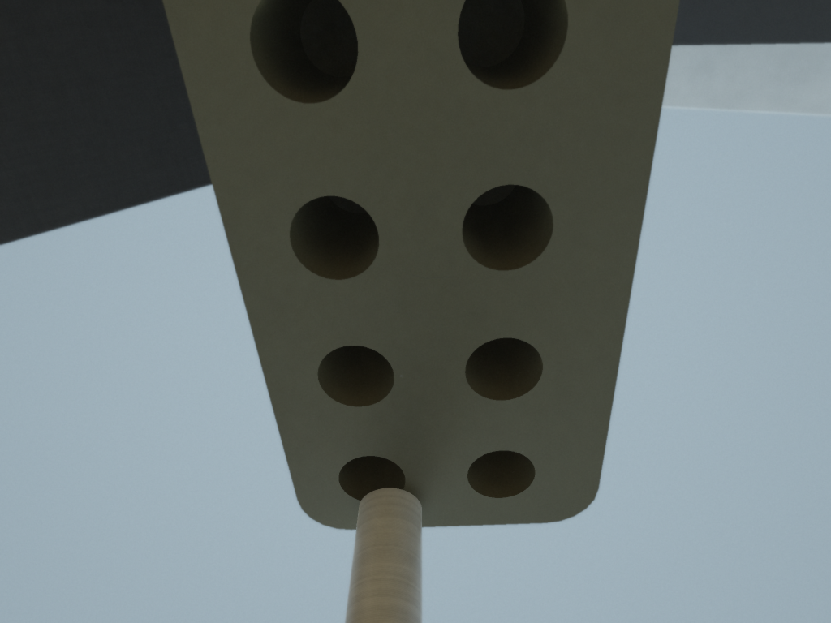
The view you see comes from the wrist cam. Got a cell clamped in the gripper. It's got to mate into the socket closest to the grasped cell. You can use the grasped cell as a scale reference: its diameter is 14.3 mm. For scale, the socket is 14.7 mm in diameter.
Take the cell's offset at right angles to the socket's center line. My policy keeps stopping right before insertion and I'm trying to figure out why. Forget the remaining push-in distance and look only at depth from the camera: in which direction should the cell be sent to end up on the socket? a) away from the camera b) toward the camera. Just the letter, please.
b
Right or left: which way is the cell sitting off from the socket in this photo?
right
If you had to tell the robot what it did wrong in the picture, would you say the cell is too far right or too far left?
I'd say it's too far right.
